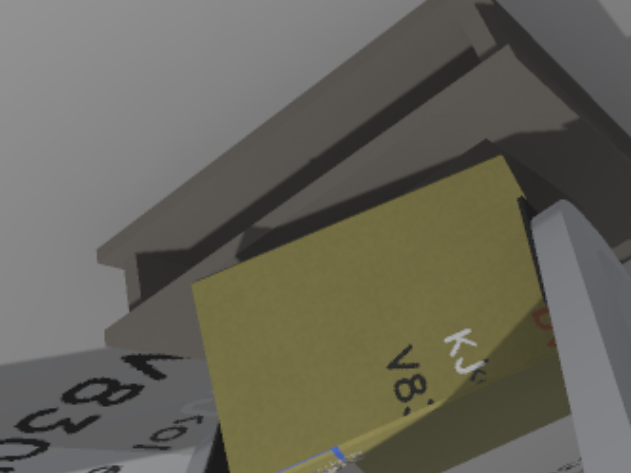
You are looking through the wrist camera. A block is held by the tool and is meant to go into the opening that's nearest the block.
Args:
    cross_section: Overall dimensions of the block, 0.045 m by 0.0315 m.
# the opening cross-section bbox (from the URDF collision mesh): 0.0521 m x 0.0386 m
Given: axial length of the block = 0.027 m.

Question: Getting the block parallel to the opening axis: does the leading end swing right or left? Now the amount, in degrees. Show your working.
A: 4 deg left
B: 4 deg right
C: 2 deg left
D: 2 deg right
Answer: Leading end at (371, 263)
20 mm back along its center line: (418, 389)
If it were straight, that would be at (414, 391)
The difference has a component of 4.6 px right
At about 7.43 px/mm, that's 4.6 / 7.43 = 0.6 mm
Its rear end leans asin(0.6 / 20) = 2° that way, so its leading end points left
Answer: D
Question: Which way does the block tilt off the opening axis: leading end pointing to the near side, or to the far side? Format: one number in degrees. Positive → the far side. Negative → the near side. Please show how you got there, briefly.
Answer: Leading end at (371, 263)
20 mm back along its center line: (418, 389)
If it were straight, that would be at (414, 391)
The difference has a component of 0.8 px to the near side
At about 2.19 px/mm, that's 0.8 / 2.19 = 0.4 mm
Its rear end leans asin(0.4 / 20) = 1° that way, so its leading end points to the far side
Answer: 1
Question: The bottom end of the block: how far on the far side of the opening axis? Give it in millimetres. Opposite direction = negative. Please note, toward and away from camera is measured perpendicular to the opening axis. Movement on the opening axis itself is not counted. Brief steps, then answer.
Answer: Leading end at (371, 263), opening at (414, 258)
Gap along the axis ≈ 4.2 mm
Pushed straight in, it lands at (363, 239)
Its miss has a component of 36.3 px to the near side
Scale that way ≈ 2.74 px/mm
Offset = 36.3 / 2.74 = 13.2 mm
Answer: -13.2
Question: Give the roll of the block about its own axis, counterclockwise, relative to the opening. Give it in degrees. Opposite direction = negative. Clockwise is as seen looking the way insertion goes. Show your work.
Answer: Across its leading end, its midline runs from (233, 320) to (504, 206)
Matched to the opening, that would run from (266, 336) to (486, 182)
So it's rolled about 25° clockwise
Answer: -25
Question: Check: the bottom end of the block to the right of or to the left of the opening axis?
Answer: left
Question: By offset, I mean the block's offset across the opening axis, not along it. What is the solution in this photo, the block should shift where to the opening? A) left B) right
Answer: B
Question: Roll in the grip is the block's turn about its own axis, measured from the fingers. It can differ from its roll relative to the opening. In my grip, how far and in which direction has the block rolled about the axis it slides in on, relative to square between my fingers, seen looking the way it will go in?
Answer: 25° clockwise
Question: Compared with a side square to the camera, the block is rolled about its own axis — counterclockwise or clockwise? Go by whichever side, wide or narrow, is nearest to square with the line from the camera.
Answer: counterclockwise
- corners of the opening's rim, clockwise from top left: (222, 315), (486, 138), (585, 208), (362, 344)
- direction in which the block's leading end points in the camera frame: [-0.34, -0.72, 0.61]
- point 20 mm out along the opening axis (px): (456, 372)
